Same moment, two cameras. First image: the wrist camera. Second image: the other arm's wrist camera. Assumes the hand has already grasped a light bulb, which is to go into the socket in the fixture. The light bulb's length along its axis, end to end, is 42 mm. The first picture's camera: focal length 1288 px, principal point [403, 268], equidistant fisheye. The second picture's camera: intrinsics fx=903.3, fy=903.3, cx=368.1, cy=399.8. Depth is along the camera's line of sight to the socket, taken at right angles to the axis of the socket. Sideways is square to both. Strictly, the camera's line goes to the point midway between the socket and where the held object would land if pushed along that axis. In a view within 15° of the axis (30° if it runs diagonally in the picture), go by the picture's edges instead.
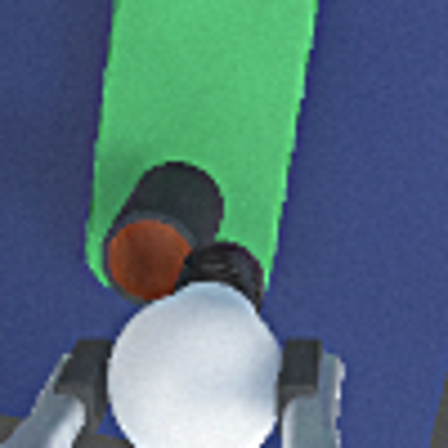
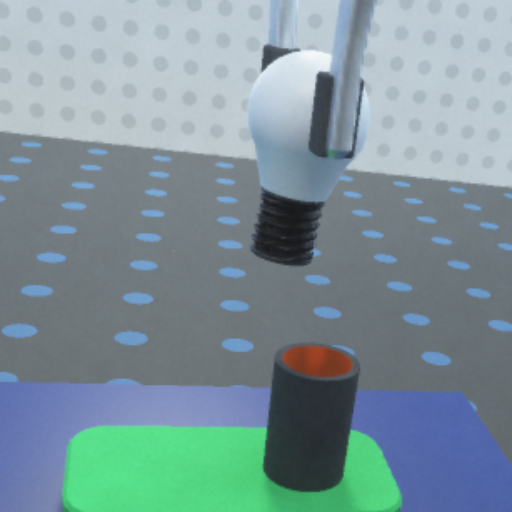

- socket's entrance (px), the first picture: [150, 261]
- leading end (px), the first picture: [223, 276]
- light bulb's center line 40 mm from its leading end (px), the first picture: [185, 425]
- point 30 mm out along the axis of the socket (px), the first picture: [113, 336]
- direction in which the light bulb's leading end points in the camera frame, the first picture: [0.00, -0.48, 0.88]
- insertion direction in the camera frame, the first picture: [0.01, -0.39, 0.92]
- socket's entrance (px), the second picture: [317, 360]
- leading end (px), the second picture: [280, 255]
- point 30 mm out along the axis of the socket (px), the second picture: [336, 224]
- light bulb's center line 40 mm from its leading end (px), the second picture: [320, 62]
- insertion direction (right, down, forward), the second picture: [-0.15, 0.88, 0.45]
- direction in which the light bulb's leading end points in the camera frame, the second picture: [-0.23, 0.88, 0.40]
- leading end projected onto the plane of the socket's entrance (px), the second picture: [272, 331]
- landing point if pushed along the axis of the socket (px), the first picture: [237, 235]
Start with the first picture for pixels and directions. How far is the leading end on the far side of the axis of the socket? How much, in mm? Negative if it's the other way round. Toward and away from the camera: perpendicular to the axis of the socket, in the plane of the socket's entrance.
-11
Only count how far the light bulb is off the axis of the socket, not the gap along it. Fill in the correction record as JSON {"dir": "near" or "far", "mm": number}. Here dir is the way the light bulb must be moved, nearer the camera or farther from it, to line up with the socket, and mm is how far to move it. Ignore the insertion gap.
{"dir": "far", "mm": 11}
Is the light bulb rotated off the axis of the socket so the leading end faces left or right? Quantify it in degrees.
left, 2.9°
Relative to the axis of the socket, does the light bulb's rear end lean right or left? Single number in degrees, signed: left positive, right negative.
-2.9
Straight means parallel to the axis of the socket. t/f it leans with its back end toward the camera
false
